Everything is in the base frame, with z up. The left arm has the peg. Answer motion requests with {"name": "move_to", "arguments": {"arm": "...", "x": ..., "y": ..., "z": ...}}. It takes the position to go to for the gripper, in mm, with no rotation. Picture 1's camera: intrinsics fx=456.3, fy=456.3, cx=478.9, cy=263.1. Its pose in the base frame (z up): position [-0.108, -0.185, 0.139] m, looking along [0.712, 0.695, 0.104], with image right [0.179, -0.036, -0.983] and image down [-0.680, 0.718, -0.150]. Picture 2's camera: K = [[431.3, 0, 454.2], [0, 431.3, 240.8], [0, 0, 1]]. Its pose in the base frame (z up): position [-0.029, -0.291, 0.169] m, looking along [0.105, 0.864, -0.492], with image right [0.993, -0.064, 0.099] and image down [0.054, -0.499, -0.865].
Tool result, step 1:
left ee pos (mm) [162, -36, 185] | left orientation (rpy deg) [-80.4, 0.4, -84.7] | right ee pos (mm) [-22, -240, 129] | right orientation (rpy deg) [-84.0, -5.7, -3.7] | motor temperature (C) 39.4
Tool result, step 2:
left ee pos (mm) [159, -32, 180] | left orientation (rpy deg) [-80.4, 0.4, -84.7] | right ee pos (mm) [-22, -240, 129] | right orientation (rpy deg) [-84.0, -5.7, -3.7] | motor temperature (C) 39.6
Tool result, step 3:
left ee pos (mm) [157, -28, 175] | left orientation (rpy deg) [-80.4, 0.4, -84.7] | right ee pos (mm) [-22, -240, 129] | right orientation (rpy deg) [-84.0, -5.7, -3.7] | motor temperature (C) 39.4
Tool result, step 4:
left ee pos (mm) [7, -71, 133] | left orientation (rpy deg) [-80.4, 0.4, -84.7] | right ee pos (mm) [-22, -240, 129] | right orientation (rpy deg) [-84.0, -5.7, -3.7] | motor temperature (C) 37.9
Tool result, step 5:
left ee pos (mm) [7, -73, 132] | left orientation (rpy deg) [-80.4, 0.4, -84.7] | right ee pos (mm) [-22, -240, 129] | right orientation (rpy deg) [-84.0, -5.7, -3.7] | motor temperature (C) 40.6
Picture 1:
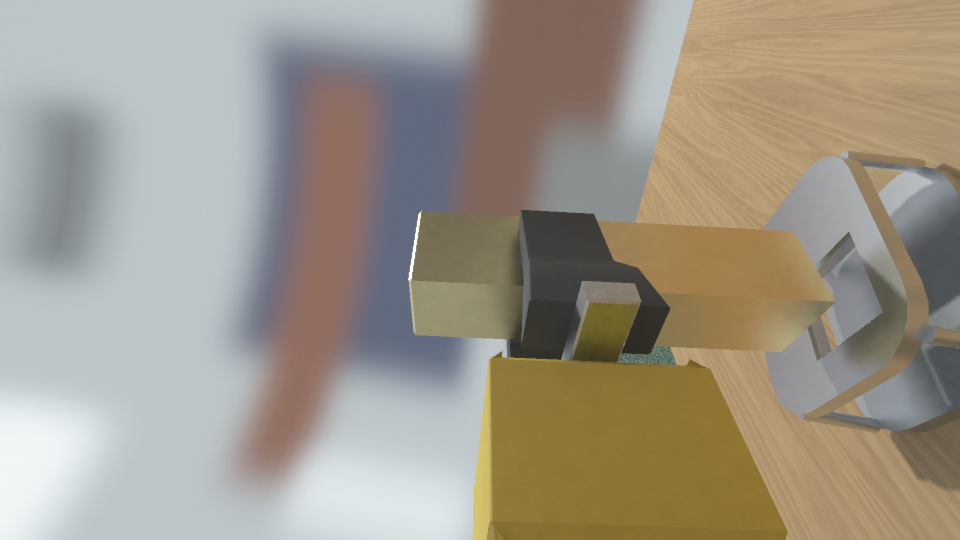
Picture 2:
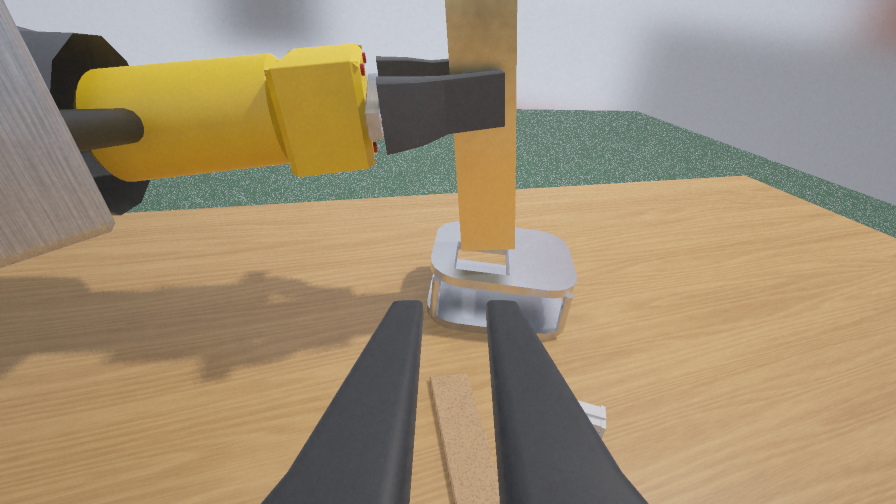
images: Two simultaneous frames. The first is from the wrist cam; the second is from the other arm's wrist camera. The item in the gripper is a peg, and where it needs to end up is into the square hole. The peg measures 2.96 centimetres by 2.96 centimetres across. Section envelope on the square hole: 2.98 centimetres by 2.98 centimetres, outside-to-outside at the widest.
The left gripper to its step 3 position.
{"name": "move_to", "arguments": {"arm": "left", "x": 157, "y": -28, "z": 175}}

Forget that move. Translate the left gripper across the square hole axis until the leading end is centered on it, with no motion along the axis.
{"name": "move_to", "arguments": {"arm": "left", "x": 6, "y": -75, "z": 132}}

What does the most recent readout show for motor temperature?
40.6 C

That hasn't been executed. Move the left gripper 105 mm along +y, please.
{"name": "move_to", "arguments": {"arm": "left", "x": 7, "y": 32, "z": 132}}
